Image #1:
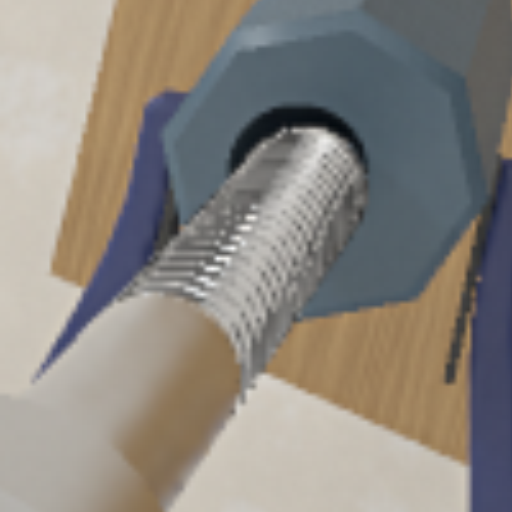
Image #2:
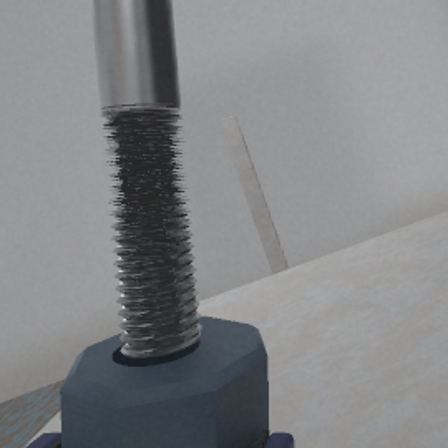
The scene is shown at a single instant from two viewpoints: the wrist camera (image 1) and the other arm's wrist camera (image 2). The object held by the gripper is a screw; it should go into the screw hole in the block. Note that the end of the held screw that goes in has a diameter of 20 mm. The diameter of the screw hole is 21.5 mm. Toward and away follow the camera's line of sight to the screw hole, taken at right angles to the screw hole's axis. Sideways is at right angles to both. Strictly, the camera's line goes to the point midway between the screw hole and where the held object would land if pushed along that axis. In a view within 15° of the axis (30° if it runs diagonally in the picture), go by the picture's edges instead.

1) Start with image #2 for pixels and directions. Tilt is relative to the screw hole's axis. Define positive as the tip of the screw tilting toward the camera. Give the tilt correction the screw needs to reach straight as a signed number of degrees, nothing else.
-4.2

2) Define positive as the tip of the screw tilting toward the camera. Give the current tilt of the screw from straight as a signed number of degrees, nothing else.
4.2

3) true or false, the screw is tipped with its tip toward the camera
true

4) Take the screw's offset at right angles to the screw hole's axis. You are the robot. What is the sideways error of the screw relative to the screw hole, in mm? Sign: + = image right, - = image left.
+1.3 mm

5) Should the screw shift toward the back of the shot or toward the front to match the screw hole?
Toward the back

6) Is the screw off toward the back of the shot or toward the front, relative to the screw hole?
Toward the front

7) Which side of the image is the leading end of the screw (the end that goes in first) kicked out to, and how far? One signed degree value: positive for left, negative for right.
-3.4°

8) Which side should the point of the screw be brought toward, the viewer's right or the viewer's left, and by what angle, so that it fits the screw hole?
The viewer's left, 3.4°

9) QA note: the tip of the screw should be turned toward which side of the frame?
Left
